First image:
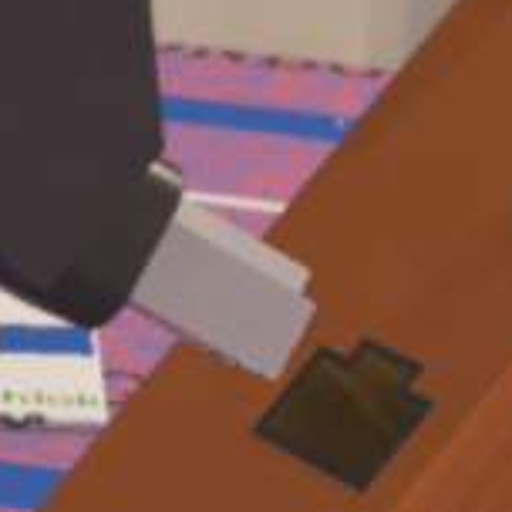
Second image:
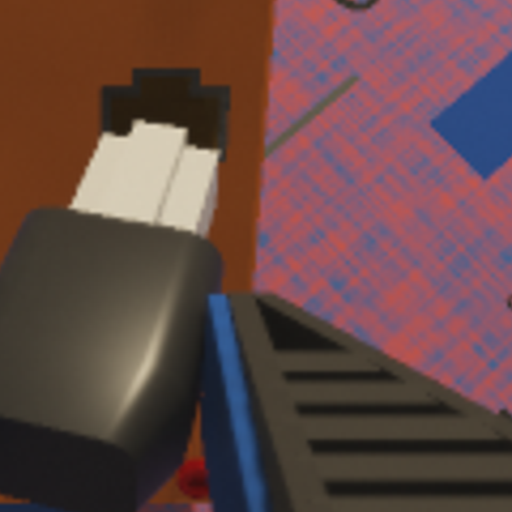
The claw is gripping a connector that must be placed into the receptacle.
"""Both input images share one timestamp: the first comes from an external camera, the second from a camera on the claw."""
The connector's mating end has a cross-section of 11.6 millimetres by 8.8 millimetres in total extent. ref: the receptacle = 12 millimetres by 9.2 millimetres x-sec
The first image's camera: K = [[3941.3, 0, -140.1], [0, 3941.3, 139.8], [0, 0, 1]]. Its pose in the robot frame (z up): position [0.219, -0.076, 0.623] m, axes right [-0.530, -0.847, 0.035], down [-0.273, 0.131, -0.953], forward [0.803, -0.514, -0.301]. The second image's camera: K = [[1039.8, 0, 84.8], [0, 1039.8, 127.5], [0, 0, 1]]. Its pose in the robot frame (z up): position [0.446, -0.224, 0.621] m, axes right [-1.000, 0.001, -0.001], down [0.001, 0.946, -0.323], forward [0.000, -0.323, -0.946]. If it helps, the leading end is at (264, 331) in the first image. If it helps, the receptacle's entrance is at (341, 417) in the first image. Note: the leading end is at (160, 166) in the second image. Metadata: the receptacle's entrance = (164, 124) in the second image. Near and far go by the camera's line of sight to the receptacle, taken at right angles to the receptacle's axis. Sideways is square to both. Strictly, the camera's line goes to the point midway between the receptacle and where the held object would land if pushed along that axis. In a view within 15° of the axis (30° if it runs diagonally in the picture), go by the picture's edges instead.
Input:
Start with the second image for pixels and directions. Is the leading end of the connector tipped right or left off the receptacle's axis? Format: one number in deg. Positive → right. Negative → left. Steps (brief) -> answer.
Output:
Leading end at (160, 166)
30 mm back along its center line: (73, 404)
If it were straight, that would be at (187, 349)
The difference has a component of 124.8 px left
At about 13.07 px/mm, that's 124.8 / 13.07 = 9.5 mm
Its back end leans asin(9.5 / 30) = 18° that way, so its leading end points right
Answer: 18
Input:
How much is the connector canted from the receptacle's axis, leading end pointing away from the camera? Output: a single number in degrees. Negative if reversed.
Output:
-11
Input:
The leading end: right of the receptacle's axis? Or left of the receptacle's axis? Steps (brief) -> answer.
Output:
Leading end at (160, 166), receptacle at (164, 124)
Gap along the axis ≈ 10.7 mm
Pushed straight in, it lands at (154, 122)
Its miss has a component of 9.9 px left
Scale that way ≈ 9.14 px/mm
Offset = 9.9 / 9.14 = 1.1 mm
Answer: Left
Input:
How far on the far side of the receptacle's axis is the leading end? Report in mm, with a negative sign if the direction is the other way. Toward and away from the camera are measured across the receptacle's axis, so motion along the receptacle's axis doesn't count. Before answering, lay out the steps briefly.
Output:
The second image: leading end at (160, 166), receptacle at (164, 124)
The first image: leading end at (264, 331), receptacle at (341, 417)
Let g be the gap along the axis, d the offset away from the second image's camera, and s the offset to the right in the second image
s ≈ -1.1 mm
In the second image it looks 4.1 mm out along the axis: 0.42 g + 0.91 d + 0.01 s = 4.1
In the first image it looks 8.7 mm out along the axis: 0.74 g - 0.28 d - 0.61 s = 8.7
Solving: g = 10.7 mm, d = -0.4 mm
Answer: -0.4
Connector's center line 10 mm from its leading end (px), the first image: (160, 270)
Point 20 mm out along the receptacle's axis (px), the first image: (210, 266)
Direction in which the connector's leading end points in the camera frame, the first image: [0.81, 0.47, 0.34]
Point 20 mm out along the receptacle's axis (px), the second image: (179, 214)
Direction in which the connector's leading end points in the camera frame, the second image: [0.28, -0.59, 0.75]
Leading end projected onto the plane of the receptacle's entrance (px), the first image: (333, 410)
